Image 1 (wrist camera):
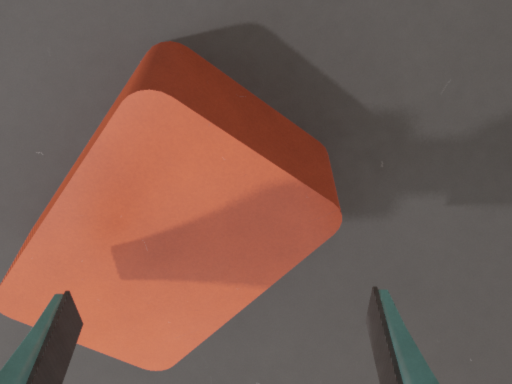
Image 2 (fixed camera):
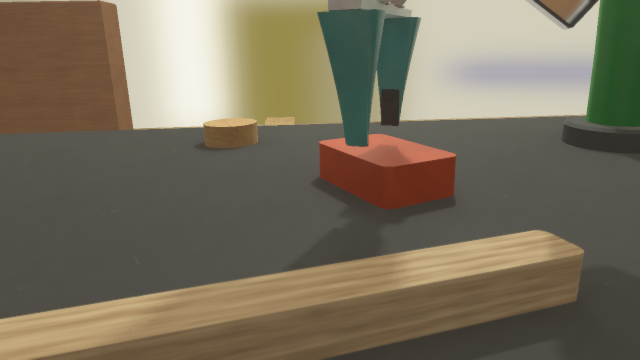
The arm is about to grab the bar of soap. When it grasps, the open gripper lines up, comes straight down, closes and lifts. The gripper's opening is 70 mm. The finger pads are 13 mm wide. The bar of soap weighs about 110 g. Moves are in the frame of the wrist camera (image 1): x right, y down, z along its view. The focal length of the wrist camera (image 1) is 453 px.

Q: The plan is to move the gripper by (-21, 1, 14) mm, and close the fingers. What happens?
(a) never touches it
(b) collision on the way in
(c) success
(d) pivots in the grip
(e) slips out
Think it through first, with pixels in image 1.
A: Open fingertips: (18, 296) and (276, 293)
Their height above the table: 29 mm
Way in: clear.
Between the pads: nothing. They close 2 mm short of it.
Answer: a
